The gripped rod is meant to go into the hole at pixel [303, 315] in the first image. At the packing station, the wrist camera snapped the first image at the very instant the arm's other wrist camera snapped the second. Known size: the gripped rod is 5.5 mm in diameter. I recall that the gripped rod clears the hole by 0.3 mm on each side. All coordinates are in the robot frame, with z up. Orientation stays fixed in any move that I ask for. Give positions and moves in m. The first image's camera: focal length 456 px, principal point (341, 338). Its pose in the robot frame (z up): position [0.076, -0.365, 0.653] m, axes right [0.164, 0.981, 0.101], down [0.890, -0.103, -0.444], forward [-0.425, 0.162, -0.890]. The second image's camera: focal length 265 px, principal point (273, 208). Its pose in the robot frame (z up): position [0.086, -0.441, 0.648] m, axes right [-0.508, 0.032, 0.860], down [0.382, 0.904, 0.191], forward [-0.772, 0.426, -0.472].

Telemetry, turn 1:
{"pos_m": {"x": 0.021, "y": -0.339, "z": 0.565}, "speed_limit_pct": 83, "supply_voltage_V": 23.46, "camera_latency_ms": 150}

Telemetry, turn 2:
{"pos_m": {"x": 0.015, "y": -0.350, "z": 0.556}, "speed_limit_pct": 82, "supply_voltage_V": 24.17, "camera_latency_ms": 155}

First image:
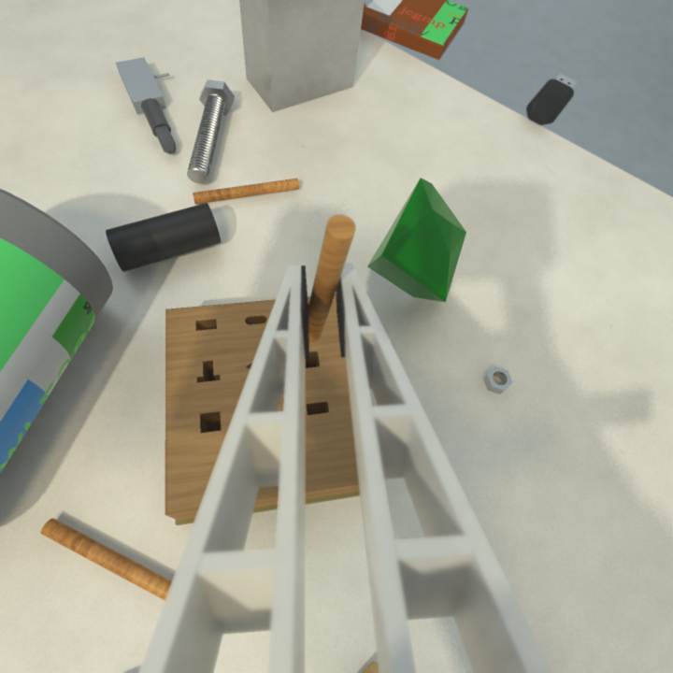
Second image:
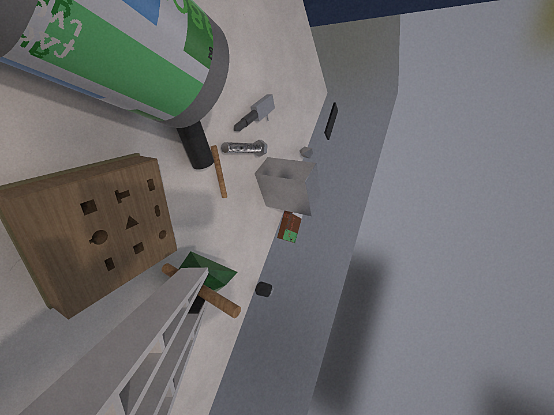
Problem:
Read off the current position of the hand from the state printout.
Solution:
{"x": 0.015, "y": -0.350, "z": 0.556}

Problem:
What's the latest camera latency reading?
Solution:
155 ms

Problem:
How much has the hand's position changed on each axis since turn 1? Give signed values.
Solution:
{"x": -0.006, "y": -0.011, "z": -0.009}

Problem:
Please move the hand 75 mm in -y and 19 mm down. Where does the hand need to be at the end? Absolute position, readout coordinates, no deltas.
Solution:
{"x": 0.015, "y": -0.425, "z": 0.537}

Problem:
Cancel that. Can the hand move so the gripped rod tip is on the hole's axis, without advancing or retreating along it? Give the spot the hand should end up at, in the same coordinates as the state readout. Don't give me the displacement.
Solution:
{"x": -0.010, "y": -0.348, "z": 0.556}
